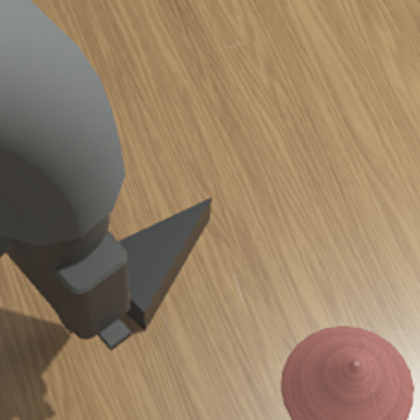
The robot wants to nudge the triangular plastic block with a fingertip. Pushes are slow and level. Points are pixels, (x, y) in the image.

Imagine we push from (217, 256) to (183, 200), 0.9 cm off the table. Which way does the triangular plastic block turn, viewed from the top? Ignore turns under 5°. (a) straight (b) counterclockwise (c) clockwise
b
